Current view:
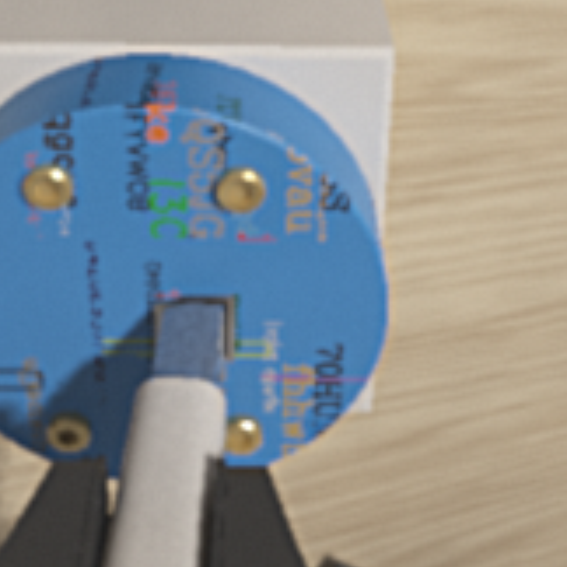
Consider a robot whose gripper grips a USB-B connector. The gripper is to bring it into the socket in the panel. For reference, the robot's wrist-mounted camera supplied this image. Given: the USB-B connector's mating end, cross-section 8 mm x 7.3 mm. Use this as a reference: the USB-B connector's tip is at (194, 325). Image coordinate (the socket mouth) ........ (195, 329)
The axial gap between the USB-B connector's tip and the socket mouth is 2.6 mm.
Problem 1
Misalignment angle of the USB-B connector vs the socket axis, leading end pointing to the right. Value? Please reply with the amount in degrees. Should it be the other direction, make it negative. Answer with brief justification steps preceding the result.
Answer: Leading end at (194, 325)
20 mm back along its center line: (171, 471)
If it were straight, that would be at (182, 460)
The difference has a component of 9.3 px to the left
At about 9.49 px/mm, that's 9.3 / 9.49 = 1.0 mm
Its rear end leans asin(1.0 / 20) = 3° that way, so its leading end points to the right
=> +3
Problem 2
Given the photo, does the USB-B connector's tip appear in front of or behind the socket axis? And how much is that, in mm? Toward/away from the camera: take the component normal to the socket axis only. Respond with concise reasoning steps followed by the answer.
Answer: Leading end at (194, 325), socket at (195, 329)
Gap along the axis ≈ 2.6 mm
Pushed straight in, it lands at (196, 310)
Its miss has a component of 18.5 px toward the viewer
Scale that way ≈ 6.27 px/mm
Offset = 18.5 / 6.27 = 3.0 mm
=> In front, 3.0 mm
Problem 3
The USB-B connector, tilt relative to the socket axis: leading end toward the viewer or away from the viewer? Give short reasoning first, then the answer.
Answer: If it were straight, the USB-B connector would be seen about 42° from end-on
It's seen about 48° from end-on
Its rear end leans 48 - 42 = 6° away from the viewer, so its leading end points toward the viewer
=> Toward
